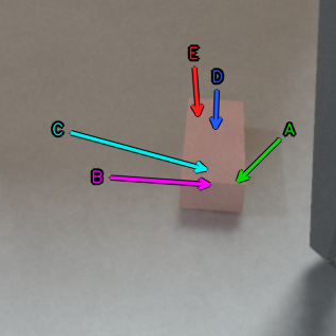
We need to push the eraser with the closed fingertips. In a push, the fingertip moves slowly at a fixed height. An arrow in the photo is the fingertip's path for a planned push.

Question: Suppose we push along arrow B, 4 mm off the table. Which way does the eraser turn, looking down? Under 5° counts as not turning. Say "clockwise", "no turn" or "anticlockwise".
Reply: anticlockwise
